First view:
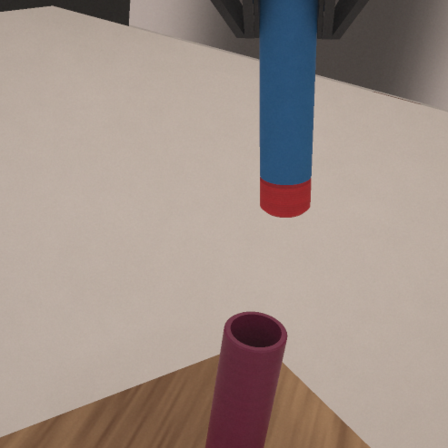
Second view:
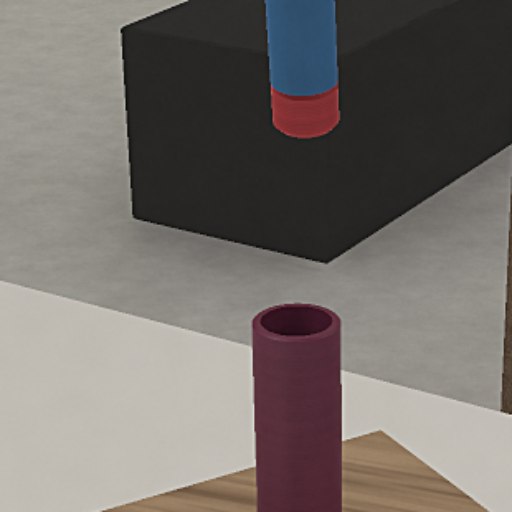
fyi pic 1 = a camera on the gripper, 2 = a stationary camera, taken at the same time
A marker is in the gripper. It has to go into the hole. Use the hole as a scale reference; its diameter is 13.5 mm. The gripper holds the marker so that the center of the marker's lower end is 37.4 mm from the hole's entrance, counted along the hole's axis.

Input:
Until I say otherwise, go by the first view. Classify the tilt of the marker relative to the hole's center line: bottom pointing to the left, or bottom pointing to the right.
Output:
Right
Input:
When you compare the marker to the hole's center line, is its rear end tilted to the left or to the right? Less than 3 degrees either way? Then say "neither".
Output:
Left
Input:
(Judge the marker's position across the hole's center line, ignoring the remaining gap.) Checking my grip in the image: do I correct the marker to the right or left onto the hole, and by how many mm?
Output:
Left, 1.4 mm
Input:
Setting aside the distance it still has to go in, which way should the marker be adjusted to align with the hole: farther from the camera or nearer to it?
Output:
Farther
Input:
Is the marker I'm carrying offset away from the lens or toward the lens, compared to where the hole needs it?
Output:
It's offset toward the lens.
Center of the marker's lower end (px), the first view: (284, 208)
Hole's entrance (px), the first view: (256, 330)
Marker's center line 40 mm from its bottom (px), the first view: (288, 32)
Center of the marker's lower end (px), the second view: (306, 124)
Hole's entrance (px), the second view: (296, 320)
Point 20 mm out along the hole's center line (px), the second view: (294, 219)
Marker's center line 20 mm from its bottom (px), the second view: (300, 17)
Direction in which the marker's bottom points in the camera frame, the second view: [0.03, 0.78, 0.62]
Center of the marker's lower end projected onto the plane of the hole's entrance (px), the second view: (308, 318)
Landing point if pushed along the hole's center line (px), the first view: (260, 336)
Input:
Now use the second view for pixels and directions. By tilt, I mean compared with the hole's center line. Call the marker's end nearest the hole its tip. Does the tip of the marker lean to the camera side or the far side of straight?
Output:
It leans to the far side, by 8°.
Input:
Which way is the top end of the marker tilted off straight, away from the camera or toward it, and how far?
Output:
Toward the camera, 8 degrees
